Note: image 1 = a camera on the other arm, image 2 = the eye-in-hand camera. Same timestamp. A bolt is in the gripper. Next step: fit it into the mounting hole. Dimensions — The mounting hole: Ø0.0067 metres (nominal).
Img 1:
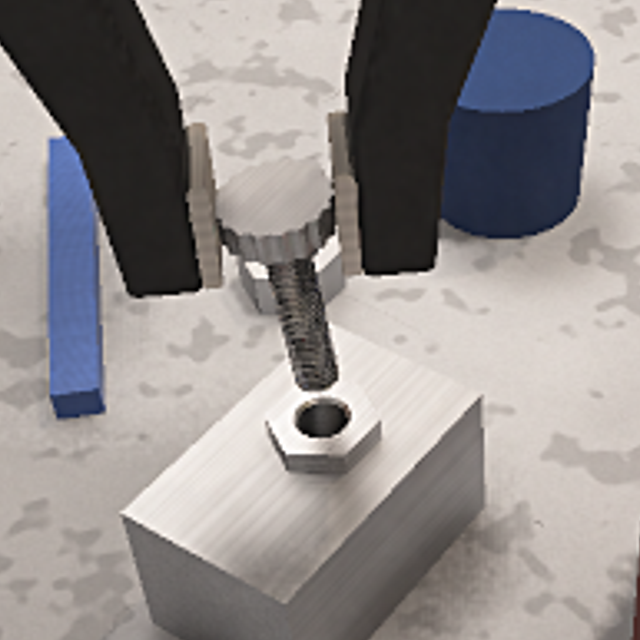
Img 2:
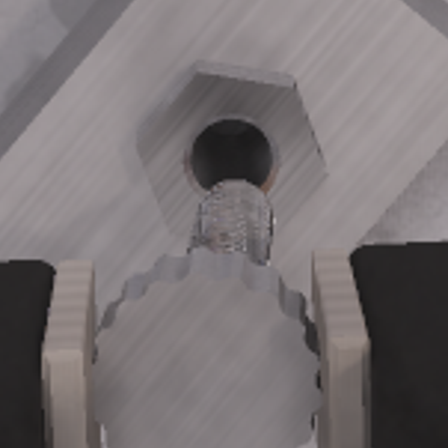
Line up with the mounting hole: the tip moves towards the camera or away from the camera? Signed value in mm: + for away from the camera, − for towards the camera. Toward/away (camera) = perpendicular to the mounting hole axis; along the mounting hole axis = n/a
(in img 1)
1.4
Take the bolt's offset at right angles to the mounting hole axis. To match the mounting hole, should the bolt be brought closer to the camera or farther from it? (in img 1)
Farther
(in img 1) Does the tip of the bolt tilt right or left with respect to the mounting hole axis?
Right
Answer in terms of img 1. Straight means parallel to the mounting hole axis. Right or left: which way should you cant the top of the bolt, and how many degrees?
Right, 4 degrees
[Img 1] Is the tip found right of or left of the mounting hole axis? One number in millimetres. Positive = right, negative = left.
0.1
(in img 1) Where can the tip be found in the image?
(317, 378)
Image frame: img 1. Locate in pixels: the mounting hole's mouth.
(322, 417)
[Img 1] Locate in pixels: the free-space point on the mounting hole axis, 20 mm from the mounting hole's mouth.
(307, 306)
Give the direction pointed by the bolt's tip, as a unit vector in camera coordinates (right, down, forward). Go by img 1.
[0.10, 0.67, 0.73]
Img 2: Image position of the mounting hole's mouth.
(231, 161)
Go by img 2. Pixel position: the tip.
(235, 215)
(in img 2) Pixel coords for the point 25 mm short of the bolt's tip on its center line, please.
(210, 352)
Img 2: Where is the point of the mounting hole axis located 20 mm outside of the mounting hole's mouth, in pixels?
(234, 251)
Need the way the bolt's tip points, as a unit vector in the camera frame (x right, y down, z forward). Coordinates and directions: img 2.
[0.05, -0.14, 0.99]
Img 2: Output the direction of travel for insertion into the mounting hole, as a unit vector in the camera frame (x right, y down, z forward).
[-0.03, -0.14, 0.99]
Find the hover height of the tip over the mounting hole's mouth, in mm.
8.8 mm
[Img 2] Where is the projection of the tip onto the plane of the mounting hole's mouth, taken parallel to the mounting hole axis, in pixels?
(233, 178)
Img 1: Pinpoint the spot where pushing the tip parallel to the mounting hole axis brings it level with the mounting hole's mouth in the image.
(324, 424)
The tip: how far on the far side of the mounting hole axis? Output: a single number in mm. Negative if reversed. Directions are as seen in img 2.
1.4
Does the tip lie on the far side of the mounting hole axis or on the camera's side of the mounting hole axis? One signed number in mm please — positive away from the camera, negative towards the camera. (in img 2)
1.4
